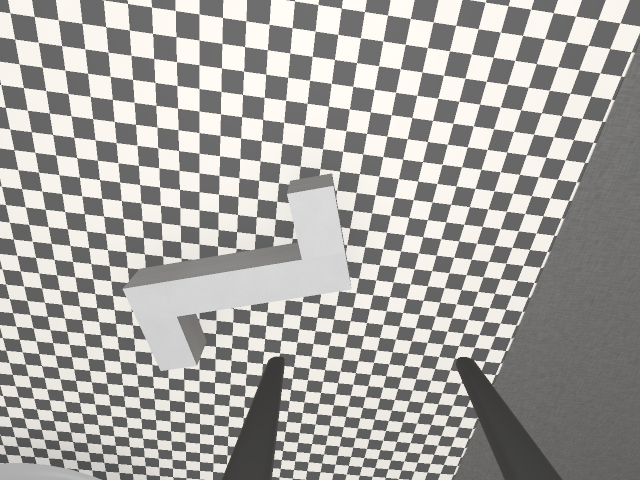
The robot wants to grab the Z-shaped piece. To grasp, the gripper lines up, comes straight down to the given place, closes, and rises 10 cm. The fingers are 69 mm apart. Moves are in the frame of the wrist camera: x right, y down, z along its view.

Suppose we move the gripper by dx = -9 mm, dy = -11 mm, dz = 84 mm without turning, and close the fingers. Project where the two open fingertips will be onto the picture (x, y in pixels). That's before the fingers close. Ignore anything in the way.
(281, 301) and (393, 301)

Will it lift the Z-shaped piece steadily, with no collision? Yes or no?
No

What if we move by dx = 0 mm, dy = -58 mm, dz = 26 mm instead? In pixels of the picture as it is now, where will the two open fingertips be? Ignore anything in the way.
(289, 220) and (436, 220)

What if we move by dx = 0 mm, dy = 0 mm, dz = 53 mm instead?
(293, 330) and (421, 331)
